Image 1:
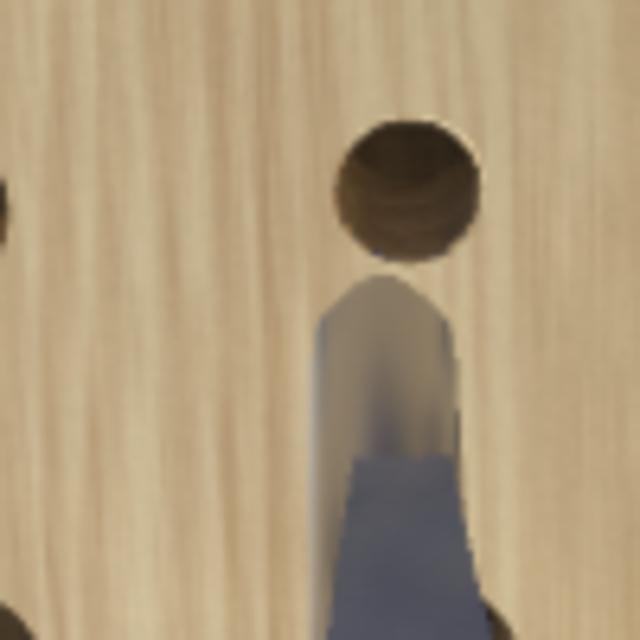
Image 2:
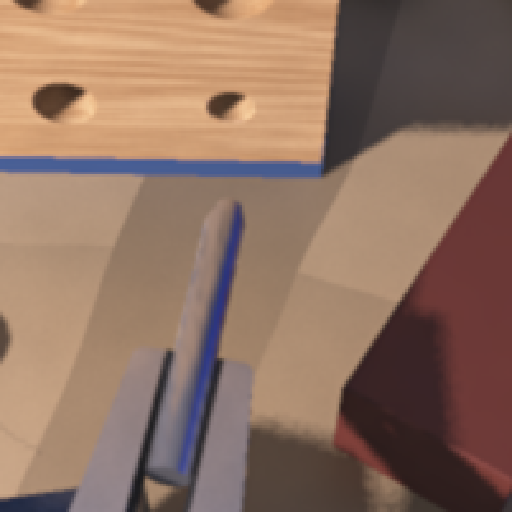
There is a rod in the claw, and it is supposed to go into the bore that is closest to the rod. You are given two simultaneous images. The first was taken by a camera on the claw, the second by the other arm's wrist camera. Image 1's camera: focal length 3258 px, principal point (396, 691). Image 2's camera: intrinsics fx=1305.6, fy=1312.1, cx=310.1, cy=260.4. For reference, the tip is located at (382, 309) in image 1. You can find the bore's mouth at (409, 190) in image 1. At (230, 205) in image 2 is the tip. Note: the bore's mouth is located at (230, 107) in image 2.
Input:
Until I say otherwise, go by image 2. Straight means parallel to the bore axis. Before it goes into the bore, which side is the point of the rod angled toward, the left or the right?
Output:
It's angled toward the right.
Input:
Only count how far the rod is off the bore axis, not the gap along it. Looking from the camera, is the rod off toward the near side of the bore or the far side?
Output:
Near side
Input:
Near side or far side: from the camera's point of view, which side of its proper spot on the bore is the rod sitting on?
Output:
Near side
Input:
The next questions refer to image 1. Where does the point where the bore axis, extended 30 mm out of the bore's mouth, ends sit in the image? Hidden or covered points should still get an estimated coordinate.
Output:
(412, 346)
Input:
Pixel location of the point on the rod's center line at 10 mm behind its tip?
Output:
(385, 399)
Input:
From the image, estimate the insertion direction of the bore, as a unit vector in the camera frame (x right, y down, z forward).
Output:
[0.00, -0.42, 0.91]
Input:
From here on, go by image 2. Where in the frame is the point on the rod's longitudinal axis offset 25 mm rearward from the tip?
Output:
(203, 321)
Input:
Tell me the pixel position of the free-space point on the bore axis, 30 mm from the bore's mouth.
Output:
(228, 235)
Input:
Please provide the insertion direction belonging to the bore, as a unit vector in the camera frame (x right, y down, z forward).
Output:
[-0.02, -0.84, 0.54]
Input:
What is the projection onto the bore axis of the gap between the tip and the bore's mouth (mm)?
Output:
24
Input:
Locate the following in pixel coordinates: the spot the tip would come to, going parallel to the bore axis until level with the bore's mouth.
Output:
(232, 102)
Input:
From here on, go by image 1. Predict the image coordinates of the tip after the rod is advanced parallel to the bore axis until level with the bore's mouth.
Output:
(383, 186)
